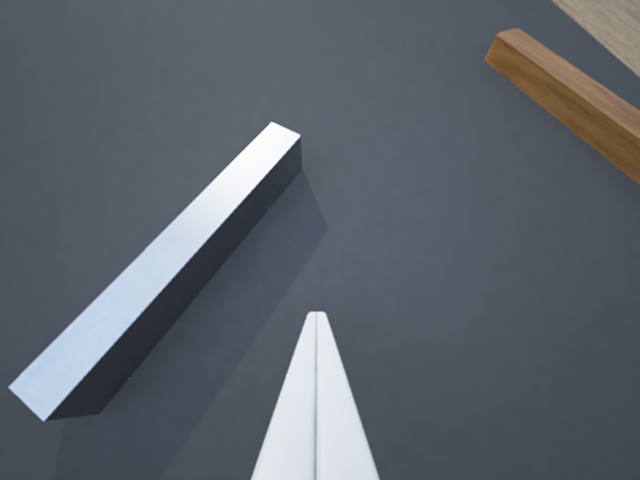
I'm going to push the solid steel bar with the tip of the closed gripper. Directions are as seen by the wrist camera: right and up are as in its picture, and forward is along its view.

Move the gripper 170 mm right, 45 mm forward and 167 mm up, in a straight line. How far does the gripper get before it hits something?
All the way
